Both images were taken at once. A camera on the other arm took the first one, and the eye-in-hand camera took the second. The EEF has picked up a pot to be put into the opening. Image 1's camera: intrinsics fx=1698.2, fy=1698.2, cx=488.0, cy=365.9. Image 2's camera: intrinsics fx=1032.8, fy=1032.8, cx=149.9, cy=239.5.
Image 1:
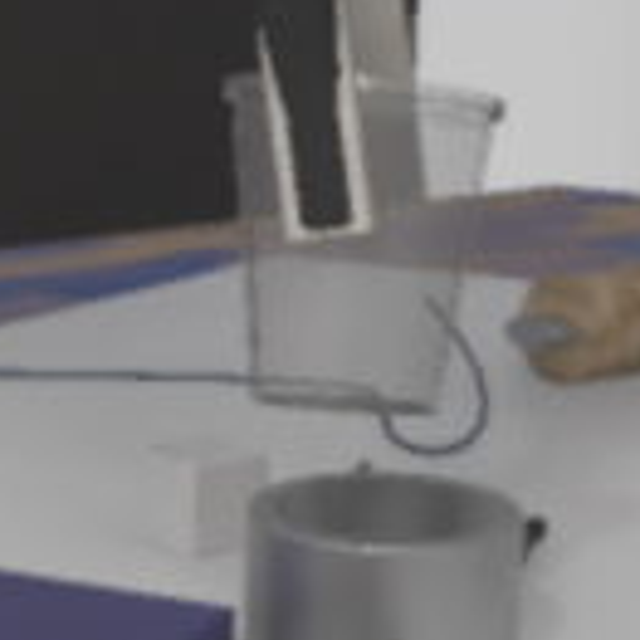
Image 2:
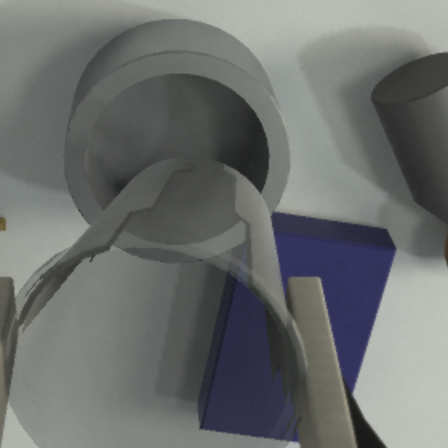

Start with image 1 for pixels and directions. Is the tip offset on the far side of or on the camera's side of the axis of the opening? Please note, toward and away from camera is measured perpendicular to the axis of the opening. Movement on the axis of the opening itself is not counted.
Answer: Camera's side
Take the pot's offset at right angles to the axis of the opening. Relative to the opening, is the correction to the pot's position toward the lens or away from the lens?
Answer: Away from the lens
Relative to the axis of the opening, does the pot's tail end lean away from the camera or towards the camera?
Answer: Away
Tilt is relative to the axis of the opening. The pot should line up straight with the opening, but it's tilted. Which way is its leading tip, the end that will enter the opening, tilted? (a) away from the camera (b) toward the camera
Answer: b
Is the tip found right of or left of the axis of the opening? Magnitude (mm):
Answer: Left, 7.4 mm
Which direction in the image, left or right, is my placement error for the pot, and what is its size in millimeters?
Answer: Left, 7.4 mm
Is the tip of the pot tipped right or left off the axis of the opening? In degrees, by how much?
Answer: Left, 1.6°
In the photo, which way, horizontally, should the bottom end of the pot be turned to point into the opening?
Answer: Right
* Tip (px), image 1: [344, 406]
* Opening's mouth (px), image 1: [387, 507]
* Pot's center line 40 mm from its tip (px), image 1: [362, 154]
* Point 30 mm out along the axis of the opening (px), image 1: [395, 324]
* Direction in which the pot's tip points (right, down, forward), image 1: [-0.07, 1.00, 0.03]
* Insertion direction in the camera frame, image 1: [-0.06, 0.98, 0.20]
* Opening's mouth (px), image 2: [177, 162]
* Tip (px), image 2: [192, 231]
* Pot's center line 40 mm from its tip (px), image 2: [159, 343]
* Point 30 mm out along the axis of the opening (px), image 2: [182, 227]
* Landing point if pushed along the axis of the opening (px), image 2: [188, 195]
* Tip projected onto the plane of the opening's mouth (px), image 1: [340, 507]
